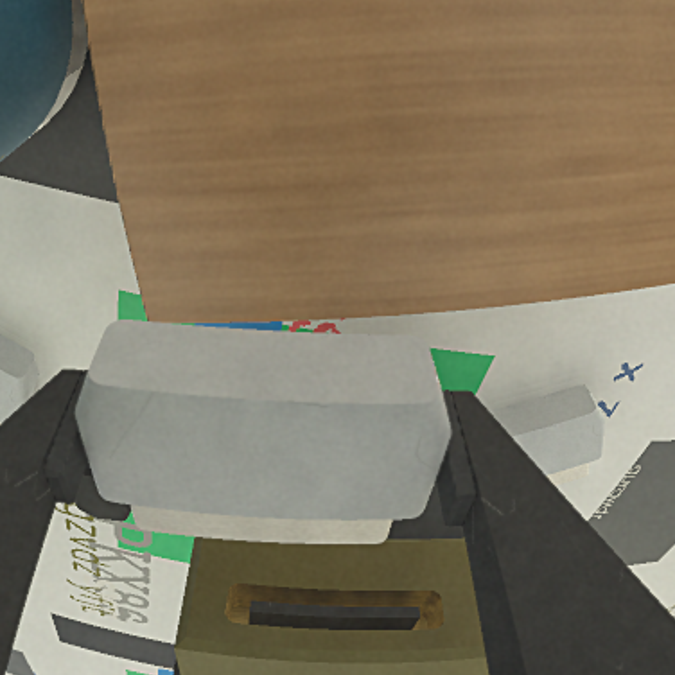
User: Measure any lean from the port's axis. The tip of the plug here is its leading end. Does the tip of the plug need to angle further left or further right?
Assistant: Further left
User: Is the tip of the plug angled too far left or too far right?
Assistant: Too far right
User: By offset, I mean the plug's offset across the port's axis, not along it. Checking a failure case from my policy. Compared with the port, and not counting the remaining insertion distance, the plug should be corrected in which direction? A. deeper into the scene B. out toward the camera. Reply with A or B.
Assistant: B
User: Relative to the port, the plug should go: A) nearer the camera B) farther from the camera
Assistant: A
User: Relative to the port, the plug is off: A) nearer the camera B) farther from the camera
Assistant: B
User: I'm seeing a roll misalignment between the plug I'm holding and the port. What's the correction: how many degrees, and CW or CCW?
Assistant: 2° CW
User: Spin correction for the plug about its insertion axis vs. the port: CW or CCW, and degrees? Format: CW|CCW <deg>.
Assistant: CW 2
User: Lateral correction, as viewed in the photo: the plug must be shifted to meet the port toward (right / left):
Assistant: Right
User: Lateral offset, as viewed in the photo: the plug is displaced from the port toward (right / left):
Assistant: Left
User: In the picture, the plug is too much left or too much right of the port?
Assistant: Too much left
